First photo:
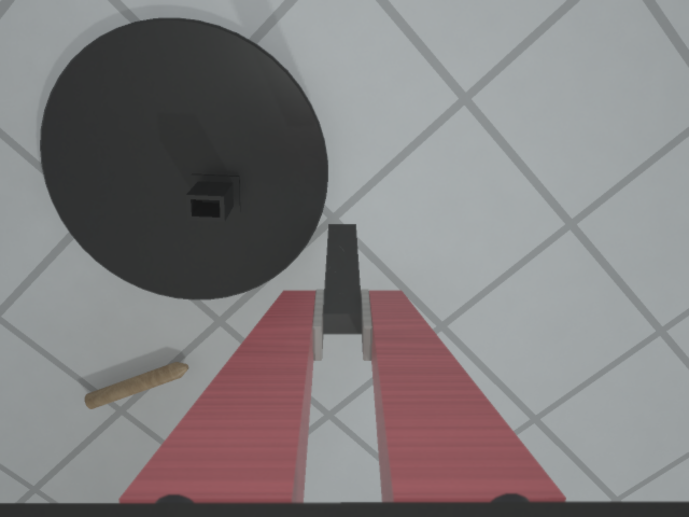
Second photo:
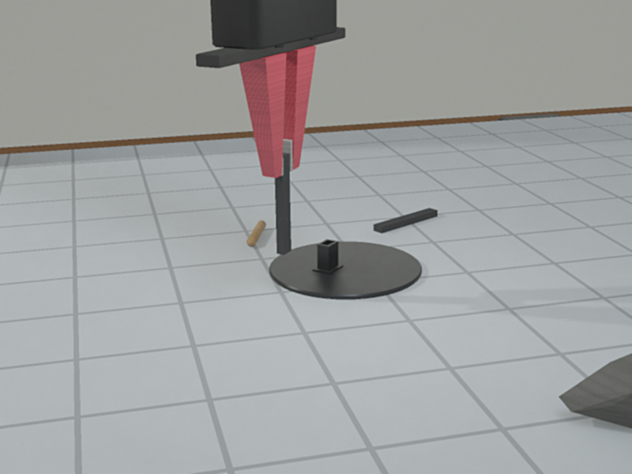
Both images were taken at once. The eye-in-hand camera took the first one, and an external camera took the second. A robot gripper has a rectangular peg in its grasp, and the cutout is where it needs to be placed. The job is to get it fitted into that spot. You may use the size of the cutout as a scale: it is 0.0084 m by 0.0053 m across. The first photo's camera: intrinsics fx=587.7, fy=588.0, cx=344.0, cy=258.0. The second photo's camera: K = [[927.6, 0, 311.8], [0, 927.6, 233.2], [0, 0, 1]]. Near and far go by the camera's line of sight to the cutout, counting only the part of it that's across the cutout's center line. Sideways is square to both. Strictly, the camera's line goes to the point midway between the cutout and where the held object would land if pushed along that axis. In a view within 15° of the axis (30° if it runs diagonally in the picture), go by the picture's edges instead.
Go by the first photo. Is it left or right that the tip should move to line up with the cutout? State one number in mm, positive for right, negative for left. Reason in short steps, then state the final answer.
Tip at [342, 232], cutout at [205, 208]
Gap along the axis ≈ 6.1 mm
Pushed straight in, it lands at [342, 225]
Its miss has a component of 135.0 px right
Scale that way ≈ 3.42 px/mm
Offset = 135.0 / 3.42 = 39.5 mm
=> -39.5
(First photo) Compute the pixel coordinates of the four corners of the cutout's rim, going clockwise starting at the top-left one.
[190, 199], [219, 200], [220, 217], [191, 216]
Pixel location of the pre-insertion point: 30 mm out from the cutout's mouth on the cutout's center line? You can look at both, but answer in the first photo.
[179, 245]
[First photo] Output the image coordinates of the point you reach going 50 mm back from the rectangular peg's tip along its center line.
[342, 313]
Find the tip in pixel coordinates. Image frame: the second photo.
[284, 252]
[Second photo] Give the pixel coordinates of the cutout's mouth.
[327, 242]
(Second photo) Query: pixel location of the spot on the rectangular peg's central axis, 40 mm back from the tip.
[282, 181]
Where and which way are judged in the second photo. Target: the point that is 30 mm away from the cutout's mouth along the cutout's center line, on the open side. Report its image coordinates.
[327, 192]
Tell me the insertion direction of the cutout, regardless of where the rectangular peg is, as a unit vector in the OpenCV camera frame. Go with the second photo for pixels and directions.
[0.01, 0.95, 0.32]
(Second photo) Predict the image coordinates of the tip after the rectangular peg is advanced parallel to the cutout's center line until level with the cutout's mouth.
[284, 262]
